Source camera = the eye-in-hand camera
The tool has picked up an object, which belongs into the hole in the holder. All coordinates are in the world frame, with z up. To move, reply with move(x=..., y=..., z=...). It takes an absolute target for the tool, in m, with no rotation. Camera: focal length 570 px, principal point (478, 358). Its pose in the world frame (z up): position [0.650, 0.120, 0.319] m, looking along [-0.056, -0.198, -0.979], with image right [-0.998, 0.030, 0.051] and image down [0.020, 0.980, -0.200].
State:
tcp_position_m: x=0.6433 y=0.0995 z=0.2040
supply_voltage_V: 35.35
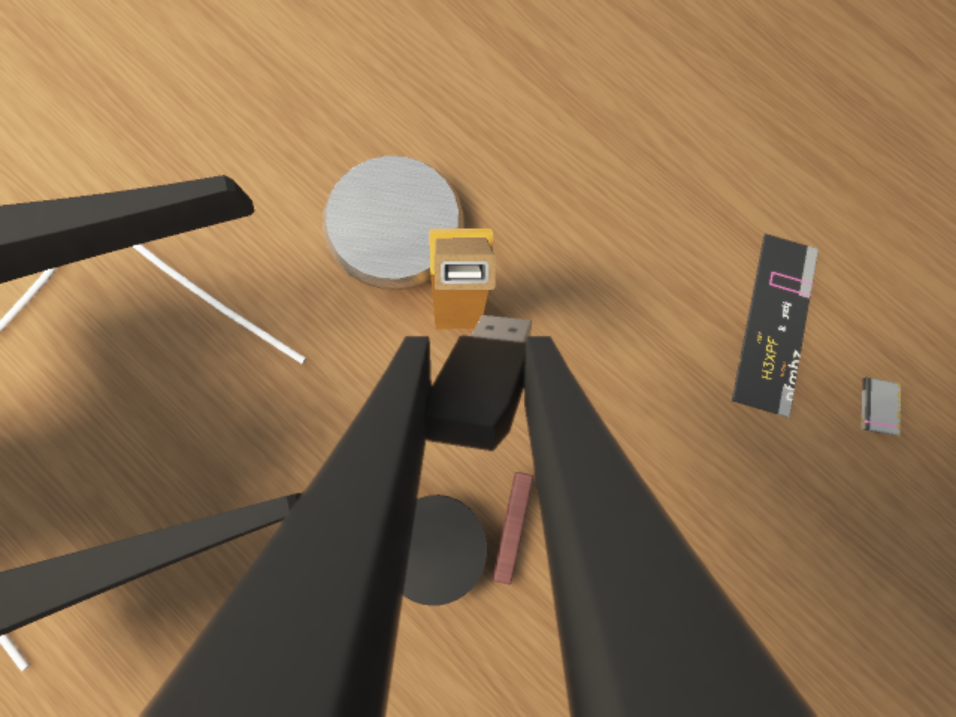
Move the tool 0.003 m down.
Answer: move(x=0.6433, y=0.0995, z=0.2010)
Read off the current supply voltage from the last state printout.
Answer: 35.35 V
